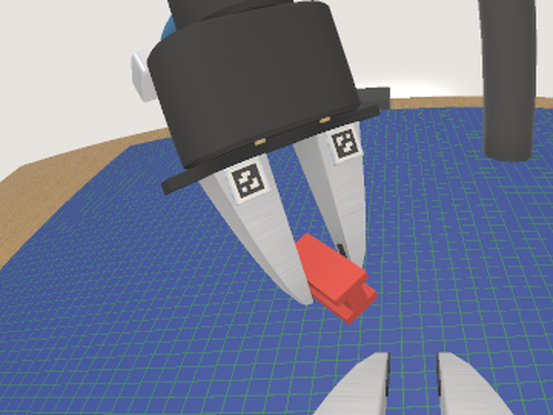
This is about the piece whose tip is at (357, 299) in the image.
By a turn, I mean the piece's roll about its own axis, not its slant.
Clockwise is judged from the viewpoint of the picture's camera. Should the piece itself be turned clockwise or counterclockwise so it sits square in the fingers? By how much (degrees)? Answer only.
Clockwise, 19 degrees
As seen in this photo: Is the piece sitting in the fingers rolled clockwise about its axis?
No
